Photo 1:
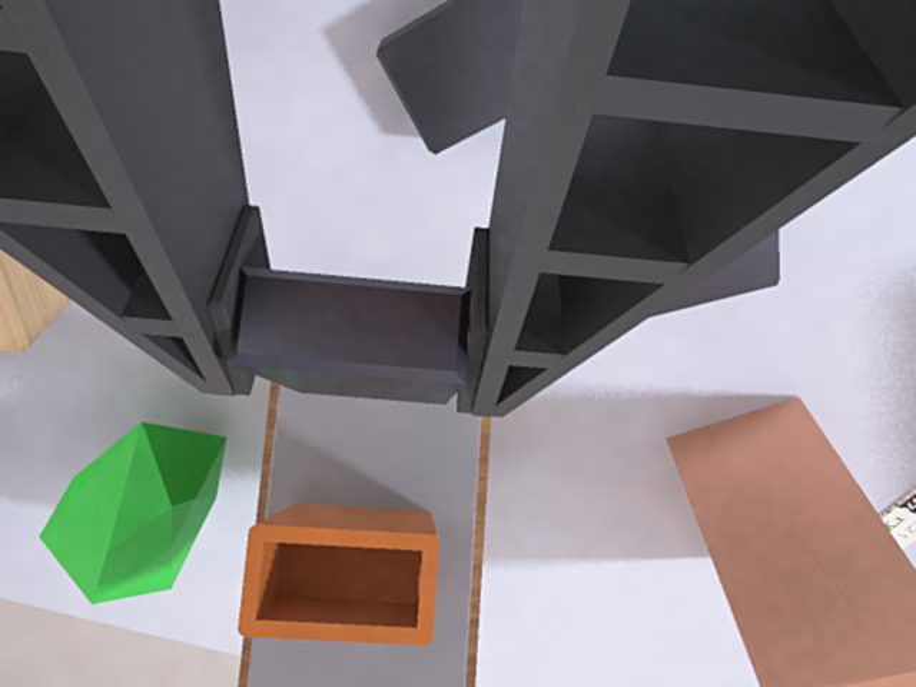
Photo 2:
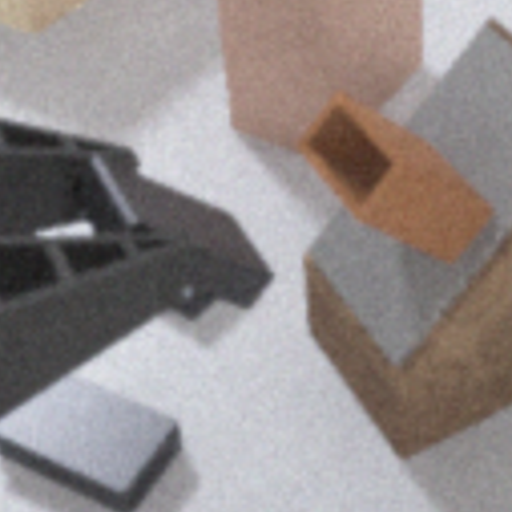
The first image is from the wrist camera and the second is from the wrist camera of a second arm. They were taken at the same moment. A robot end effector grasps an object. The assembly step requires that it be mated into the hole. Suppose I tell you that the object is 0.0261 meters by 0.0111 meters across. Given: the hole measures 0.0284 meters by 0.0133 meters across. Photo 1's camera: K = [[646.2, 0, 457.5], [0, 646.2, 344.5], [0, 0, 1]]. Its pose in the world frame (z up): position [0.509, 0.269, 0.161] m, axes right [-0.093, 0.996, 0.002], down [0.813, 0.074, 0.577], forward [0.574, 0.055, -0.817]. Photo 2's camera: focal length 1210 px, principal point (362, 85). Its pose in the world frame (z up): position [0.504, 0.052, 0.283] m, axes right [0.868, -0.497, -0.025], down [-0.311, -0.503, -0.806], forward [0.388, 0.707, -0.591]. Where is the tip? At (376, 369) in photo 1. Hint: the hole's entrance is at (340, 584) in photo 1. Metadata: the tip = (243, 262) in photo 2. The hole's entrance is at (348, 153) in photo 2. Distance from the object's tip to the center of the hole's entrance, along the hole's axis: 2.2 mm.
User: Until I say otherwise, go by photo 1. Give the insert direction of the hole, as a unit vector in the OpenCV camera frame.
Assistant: [-0.07, 0.14, 0.99]
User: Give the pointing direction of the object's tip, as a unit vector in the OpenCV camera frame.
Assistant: [-0.07, 0.14, 0.99]
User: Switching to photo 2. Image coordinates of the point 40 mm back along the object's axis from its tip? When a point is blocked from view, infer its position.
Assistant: (125, 214)
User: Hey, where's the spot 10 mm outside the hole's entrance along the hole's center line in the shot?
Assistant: (323, 139)
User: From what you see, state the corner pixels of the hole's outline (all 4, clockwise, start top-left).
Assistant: (337, 102), (394, 163), (360, 207), (306, 143)
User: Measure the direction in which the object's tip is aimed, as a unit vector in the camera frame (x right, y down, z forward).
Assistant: [0.62, 0.37, 0.70]
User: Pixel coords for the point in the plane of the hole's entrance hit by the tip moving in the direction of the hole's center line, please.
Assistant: (249, 264)
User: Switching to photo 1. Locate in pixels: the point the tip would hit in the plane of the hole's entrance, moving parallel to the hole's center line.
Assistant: (377, 370)
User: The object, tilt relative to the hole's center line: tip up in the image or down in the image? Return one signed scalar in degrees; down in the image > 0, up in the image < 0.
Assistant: 0
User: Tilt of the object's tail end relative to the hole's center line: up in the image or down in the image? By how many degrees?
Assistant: 0 degrees
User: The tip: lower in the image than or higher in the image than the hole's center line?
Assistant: Higher
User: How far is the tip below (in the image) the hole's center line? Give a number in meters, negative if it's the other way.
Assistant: -0.0383
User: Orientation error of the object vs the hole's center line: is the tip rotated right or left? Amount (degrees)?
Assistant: 0 degrees
